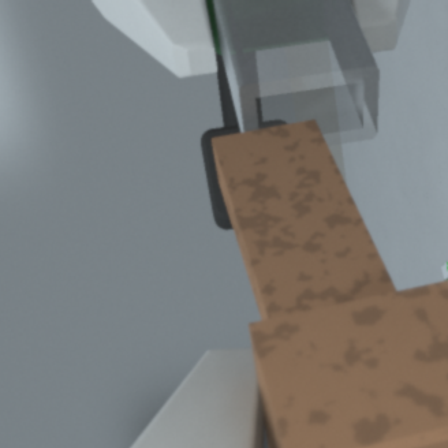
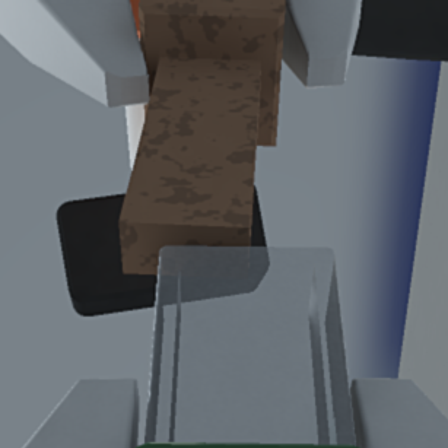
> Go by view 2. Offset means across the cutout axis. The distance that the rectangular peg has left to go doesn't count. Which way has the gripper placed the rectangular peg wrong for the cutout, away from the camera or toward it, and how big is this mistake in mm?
Toward the camera, 4 mm.
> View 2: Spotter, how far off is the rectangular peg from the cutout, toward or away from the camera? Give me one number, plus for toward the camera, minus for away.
+4 mm
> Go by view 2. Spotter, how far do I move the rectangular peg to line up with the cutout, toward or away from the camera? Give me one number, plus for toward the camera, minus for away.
-4 mm
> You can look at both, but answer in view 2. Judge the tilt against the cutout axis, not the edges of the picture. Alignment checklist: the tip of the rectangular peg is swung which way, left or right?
left
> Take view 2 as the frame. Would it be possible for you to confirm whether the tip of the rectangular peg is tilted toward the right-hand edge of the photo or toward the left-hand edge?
It is tilted toward the left-hand edge.
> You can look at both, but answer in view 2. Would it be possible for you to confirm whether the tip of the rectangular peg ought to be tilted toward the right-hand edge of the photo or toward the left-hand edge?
It ought to be tilted toward the right-hand edge.
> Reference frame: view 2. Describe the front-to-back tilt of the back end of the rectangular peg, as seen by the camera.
Leaning away from the camera
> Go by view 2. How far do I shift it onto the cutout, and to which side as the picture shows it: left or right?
9 mm to the right
